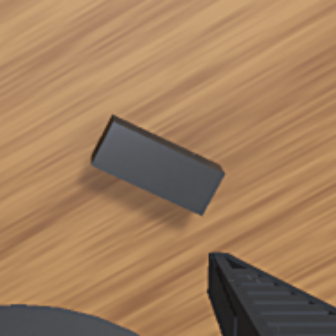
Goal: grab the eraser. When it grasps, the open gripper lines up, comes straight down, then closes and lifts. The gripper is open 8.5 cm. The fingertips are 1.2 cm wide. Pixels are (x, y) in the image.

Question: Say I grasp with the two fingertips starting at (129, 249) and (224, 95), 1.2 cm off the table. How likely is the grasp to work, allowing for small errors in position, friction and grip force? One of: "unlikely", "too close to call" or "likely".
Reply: too close to call
